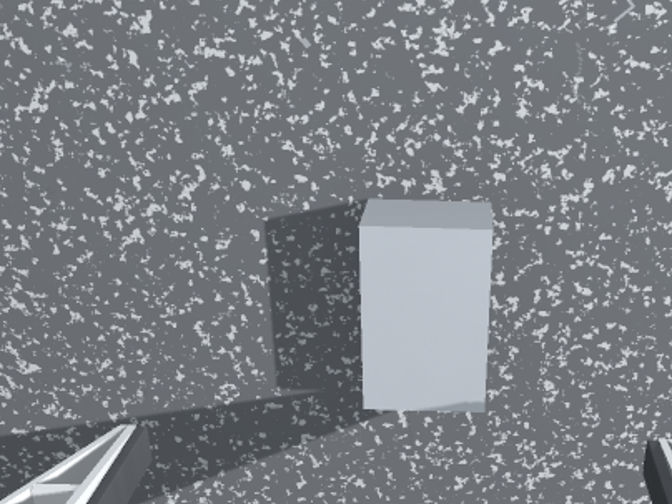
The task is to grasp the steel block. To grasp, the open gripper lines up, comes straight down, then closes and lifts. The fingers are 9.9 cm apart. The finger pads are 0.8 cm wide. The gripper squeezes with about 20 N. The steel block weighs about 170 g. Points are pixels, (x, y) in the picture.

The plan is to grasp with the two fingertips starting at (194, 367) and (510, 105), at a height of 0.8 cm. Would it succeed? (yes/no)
no
